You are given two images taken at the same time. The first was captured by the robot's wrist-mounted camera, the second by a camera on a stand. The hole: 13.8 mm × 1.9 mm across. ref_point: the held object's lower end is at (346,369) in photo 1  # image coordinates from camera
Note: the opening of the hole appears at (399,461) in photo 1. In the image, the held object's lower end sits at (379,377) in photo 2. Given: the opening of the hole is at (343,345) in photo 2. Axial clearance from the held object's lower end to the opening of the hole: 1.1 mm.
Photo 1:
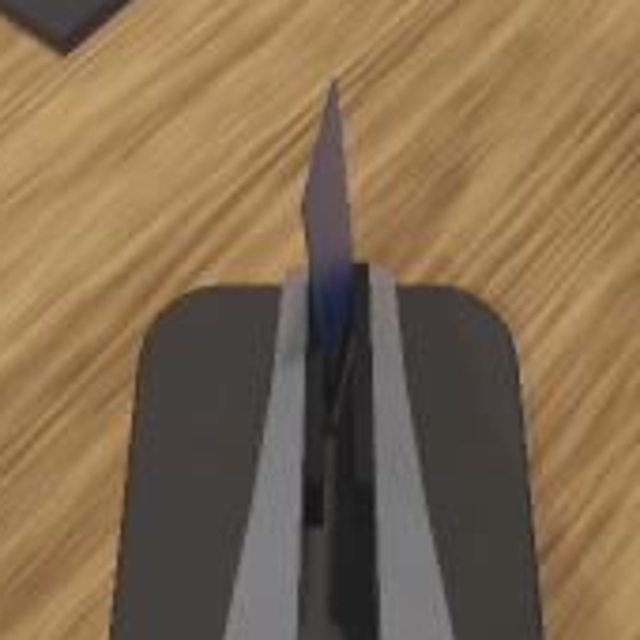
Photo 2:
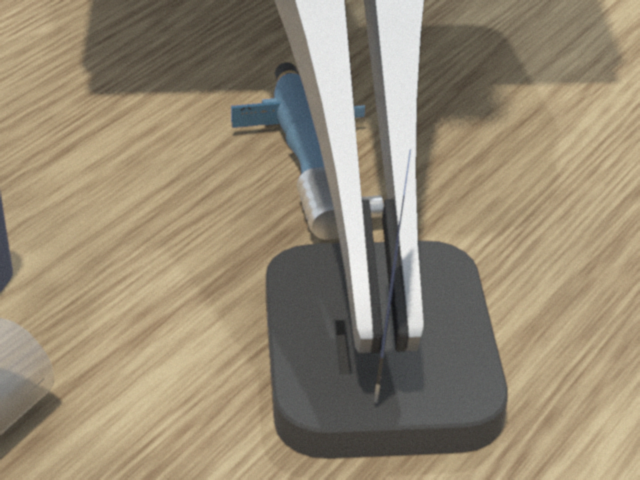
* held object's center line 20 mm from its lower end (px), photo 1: (335,274)
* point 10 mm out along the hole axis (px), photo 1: (402,417)
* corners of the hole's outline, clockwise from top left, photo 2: (334,319), (345,318), (352,372), (341,373)
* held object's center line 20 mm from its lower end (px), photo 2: (391,285)
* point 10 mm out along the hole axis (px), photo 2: (345,302)
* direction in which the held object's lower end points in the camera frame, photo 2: [-0.07, 0.79, 0.61]
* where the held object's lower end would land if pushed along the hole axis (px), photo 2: (378,381)
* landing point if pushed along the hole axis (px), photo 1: (346,374)
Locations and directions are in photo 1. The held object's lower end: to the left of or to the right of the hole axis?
left
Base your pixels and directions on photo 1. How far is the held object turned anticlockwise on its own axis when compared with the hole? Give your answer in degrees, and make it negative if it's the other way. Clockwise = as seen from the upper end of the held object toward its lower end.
-12
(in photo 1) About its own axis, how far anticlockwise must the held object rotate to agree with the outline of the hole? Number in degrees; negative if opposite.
12
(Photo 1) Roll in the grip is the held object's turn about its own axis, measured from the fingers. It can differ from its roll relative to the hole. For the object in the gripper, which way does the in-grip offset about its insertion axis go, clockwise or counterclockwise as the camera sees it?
clockwise
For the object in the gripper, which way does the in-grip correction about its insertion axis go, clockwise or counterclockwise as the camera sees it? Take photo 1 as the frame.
counterclockwise
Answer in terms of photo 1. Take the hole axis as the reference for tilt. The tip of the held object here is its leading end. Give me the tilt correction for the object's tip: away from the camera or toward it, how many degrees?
Toward the camera, 2°
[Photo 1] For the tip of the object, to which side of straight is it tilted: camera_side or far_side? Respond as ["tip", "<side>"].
["tip", "far_side"]
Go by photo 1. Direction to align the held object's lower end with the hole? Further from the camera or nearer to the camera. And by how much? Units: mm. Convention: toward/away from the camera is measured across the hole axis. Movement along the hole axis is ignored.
9 mm nearer
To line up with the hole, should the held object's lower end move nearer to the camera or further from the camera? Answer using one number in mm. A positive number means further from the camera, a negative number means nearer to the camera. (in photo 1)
-9
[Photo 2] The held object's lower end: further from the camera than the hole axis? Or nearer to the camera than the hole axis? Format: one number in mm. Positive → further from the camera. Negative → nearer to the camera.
-8
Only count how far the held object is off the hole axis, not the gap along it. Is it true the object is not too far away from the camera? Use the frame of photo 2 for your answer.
Yes
